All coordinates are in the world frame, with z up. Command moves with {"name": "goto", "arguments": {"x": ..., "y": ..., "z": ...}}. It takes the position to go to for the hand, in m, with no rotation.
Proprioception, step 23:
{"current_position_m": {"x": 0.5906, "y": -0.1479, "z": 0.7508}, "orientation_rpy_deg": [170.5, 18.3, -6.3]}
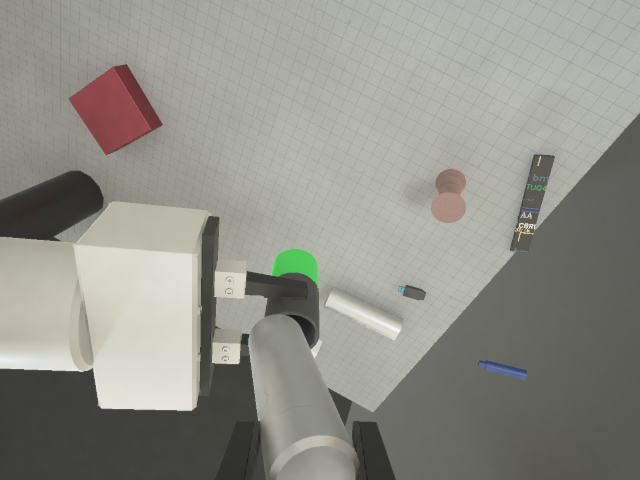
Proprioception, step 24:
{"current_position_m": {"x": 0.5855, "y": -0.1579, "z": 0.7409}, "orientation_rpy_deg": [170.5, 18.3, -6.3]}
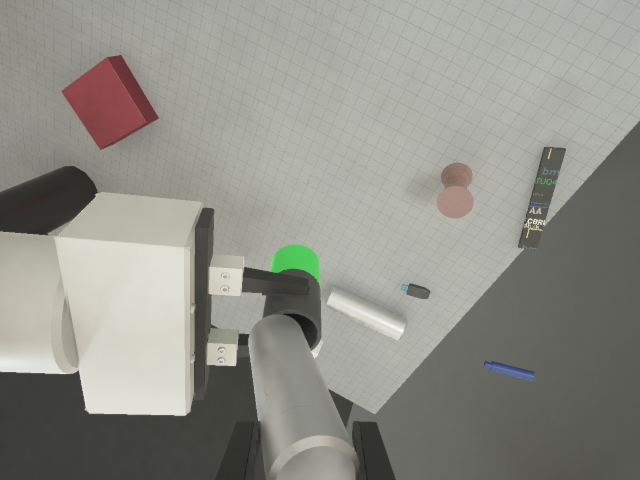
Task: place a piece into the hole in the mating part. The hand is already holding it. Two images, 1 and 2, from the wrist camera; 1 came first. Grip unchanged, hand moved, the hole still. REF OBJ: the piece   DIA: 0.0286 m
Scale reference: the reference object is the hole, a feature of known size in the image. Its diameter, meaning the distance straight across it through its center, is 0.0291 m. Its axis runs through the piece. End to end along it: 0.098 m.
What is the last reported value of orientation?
[170.5, 18.3, -6.3]

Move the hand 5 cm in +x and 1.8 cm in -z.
{"name": "goto", "arguments": {"x": 0.6355, "y": -0.1579, "z": 0.7229}}
